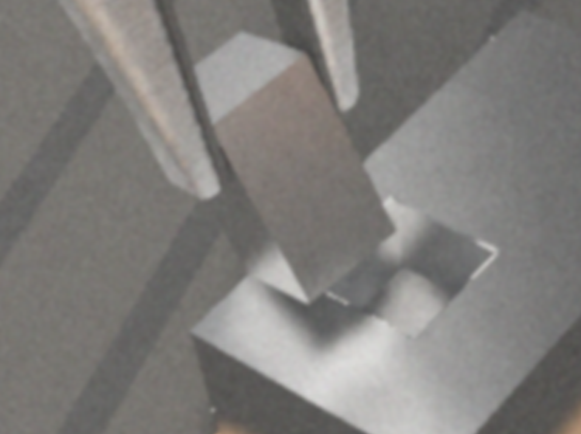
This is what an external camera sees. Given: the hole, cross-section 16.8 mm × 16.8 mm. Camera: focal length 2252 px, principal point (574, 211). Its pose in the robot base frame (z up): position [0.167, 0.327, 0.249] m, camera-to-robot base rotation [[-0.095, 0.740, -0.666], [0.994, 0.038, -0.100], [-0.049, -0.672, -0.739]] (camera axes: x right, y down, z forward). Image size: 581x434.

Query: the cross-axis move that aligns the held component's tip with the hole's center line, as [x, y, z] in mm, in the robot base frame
[-1.2, 9.8, 0.0]
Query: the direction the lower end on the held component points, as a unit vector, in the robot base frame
[0.18, 0.33, -0.93]
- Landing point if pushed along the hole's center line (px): (325, 269)
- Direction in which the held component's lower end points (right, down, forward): [0.35, 0.77, 0.53]
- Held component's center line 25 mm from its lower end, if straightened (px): (293, 112)
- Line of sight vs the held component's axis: 60 degrees
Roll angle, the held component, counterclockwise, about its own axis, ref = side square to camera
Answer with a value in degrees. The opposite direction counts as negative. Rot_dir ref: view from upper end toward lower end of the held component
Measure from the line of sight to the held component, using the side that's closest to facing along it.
+21
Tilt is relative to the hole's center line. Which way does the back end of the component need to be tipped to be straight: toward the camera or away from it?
The back end needs to be tipped toward the camera.
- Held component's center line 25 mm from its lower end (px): (235, 93)
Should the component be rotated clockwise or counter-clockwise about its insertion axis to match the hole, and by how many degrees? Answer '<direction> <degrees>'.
counter-clockwise 10
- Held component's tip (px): (321, 252)
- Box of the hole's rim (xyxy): [309, 198, 495, 337]
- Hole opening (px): (402, 265)
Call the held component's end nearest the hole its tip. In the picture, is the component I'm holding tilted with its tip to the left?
No
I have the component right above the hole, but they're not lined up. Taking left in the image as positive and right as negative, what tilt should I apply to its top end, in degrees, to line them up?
-15°
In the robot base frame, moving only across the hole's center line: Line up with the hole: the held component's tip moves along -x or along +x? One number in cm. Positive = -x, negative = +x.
+0.1
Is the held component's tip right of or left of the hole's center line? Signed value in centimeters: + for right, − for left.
-1.0
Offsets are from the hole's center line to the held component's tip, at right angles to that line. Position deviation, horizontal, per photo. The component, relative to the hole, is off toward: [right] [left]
Left
